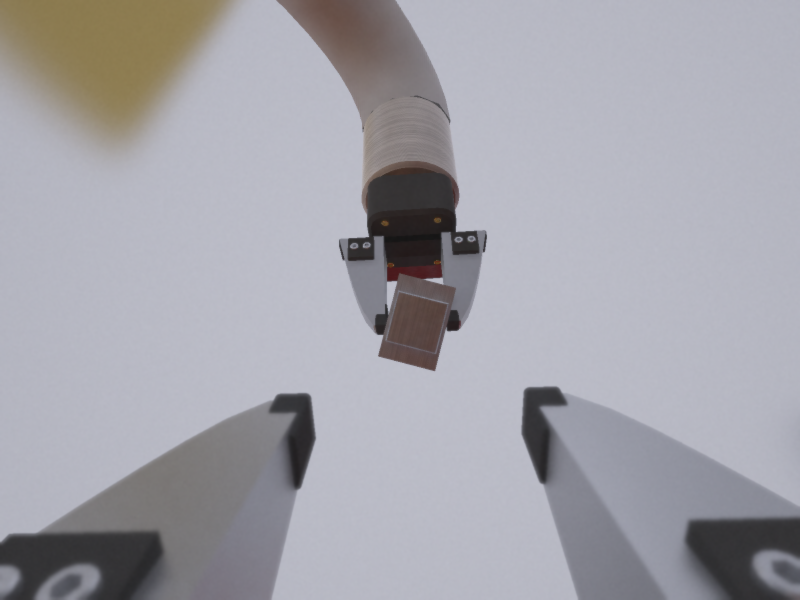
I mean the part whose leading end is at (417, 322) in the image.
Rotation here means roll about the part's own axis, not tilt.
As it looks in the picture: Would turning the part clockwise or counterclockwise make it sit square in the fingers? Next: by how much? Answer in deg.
18° counterclockwise

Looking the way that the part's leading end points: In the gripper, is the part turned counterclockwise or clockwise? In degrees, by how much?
18° counterclockwise
